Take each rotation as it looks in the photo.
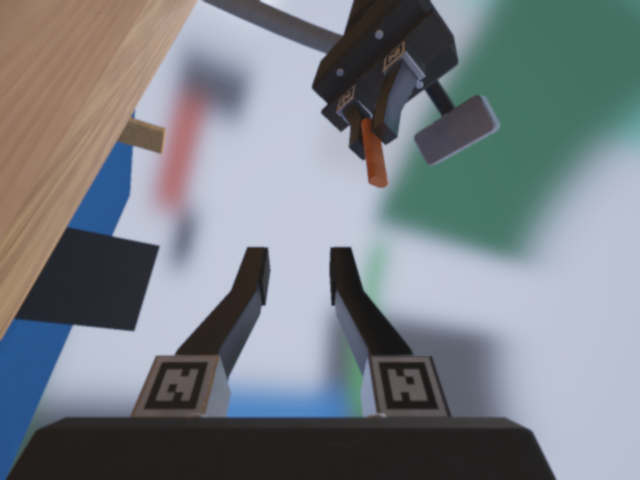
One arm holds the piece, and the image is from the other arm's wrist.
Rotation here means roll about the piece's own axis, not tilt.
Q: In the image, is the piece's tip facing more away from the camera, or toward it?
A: toward
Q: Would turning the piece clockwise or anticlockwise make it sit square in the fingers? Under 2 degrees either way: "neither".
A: clockwise
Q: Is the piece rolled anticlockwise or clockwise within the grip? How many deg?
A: 16.7 degrees anticlockwise
